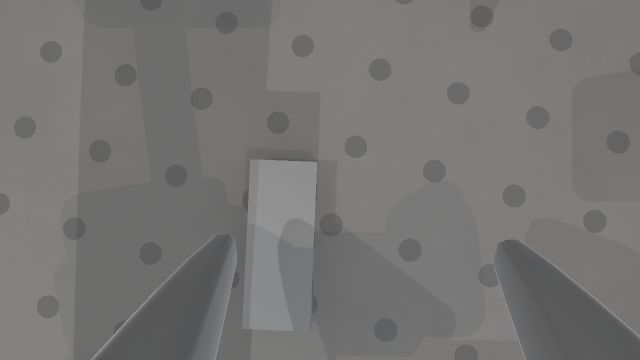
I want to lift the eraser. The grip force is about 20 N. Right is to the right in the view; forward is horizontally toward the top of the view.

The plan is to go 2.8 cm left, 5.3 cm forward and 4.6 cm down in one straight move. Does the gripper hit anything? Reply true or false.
true
